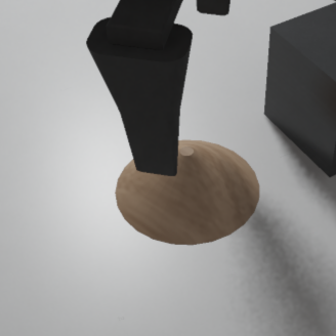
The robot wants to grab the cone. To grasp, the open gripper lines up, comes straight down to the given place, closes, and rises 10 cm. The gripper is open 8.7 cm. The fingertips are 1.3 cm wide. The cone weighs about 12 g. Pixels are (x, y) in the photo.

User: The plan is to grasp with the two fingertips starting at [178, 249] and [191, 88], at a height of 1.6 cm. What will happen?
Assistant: It slips out of the fingers as they lift.
